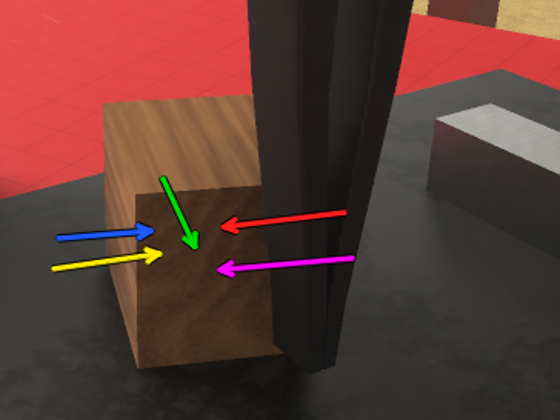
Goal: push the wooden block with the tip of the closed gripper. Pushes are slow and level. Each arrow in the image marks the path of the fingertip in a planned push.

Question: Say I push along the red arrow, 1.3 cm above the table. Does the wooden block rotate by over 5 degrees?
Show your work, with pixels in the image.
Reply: The push goes from (344, 212) to (223, 226).
In the image, it goes mostly left.
The center of mass is at (203, 223). Projected to the push's height, it's at (202, 266).
The push's line passes above the center of mass.
Pushing left, above the center of mass, turns it counterclockwise.
Answer: Yes
